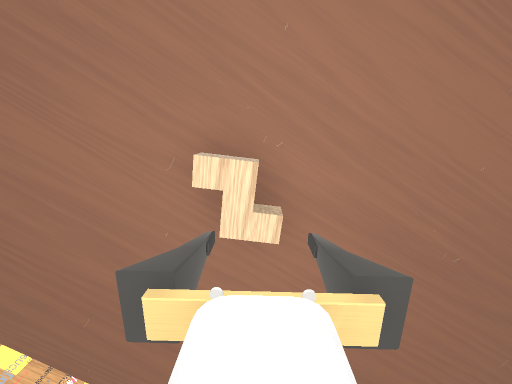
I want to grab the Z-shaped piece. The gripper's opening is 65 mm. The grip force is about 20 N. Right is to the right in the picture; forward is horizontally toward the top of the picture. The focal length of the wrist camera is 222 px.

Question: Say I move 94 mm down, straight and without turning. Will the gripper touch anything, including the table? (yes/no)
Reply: yes

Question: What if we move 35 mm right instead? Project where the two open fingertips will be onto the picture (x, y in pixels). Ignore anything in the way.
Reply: [264, 236] and [358, 238]

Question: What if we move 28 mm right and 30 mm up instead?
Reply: [253, 259] and [368, 262]

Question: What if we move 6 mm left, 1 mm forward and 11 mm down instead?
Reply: [210, 229] and [297, 231]

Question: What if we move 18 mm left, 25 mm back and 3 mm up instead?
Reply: [191, 269] and [281, 271]

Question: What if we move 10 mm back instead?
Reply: [215, 249] and [307, 251]

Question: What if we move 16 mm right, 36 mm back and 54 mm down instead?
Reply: [243, 246] and [310, 247]

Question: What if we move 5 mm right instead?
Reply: [222, 236] and [315, 238]

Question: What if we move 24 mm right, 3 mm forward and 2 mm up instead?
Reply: [249, 234] and [343, 235]
